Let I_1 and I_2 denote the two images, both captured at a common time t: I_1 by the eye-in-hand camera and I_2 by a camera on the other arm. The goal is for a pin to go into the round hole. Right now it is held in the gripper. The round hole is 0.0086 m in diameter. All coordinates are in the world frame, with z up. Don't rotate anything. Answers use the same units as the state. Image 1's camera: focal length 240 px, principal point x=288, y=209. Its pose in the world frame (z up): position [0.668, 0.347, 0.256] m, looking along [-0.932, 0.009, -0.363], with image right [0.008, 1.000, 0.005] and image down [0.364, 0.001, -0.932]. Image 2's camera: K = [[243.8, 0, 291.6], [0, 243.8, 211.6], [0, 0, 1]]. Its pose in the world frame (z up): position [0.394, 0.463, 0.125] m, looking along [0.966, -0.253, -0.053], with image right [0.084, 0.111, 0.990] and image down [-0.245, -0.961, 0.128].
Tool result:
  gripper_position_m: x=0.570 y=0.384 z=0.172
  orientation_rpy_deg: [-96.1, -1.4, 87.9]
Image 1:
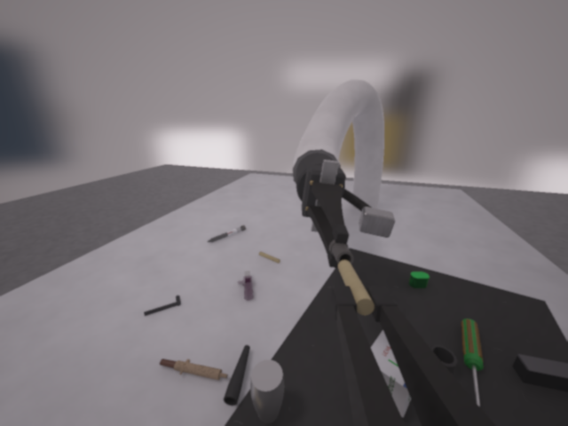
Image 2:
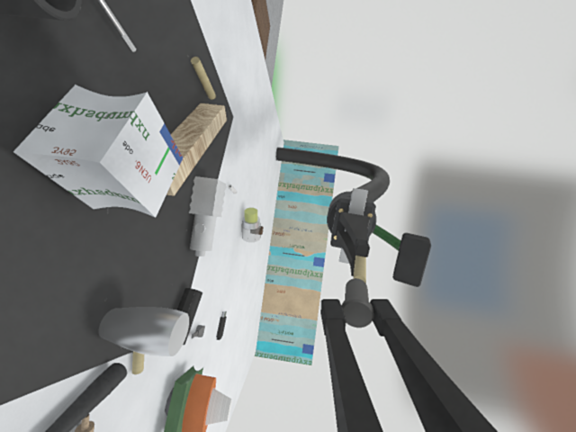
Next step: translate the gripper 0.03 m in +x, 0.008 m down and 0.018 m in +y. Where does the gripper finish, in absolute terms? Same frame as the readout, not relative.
x=0.600 y=0.402 z=0.164
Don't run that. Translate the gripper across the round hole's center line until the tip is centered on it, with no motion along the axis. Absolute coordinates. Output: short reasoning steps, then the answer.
Now at x=0.570 y=0.384 z=0.172
Move by x=0.000 y=0.005 z=-0.003
x: 0.570 + 0.000 = 0.570
y: 0.384 + 0.005 = 0.389
z: 0.172 - 0.003 = 0.169
=> x=0.570 y=0.389 z=0.169
